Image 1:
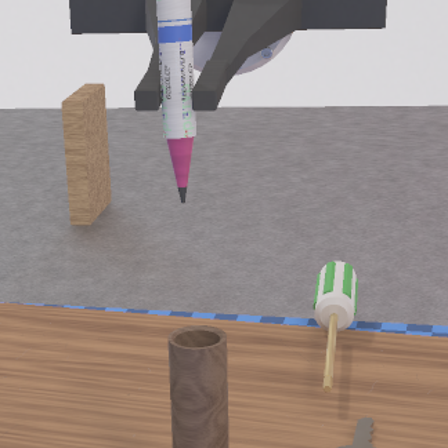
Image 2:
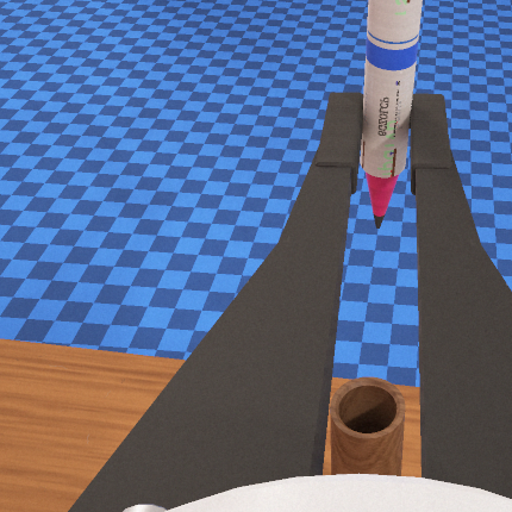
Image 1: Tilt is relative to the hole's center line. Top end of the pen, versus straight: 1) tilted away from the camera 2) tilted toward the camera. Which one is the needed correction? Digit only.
2
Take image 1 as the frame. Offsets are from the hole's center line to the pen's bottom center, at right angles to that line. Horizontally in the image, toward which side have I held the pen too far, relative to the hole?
The left.
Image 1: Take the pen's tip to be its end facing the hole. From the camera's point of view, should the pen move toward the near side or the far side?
Toward the far side.
